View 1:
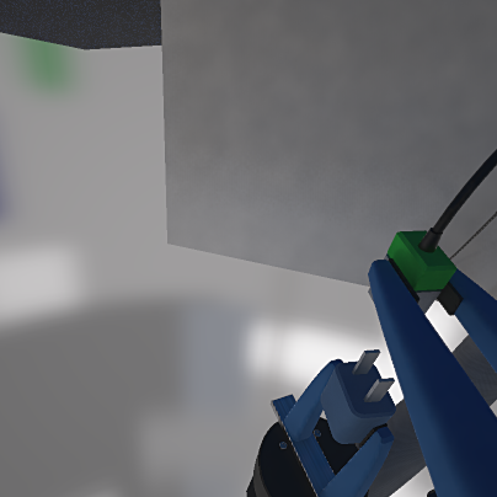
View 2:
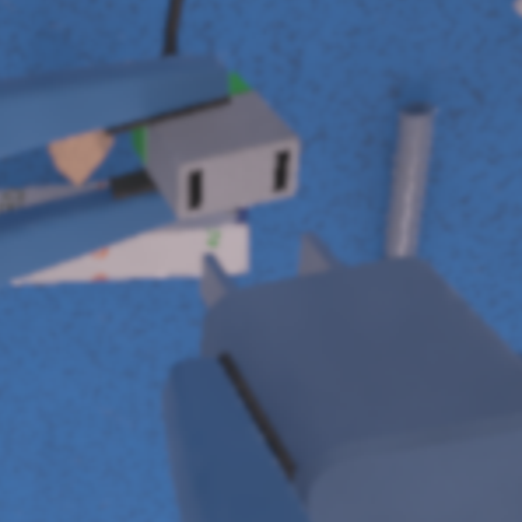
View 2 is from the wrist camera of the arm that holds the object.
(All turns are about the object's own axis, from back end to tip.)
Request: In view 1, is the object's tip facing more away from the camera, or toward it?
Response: Toward
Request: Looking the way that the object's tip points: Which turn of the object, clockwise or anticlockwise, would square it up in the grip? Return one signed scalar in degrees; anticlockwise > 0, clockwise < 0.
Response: -13
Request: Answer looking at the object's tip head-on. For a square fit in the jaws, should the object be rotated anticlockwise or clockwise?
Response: Anticlockwise
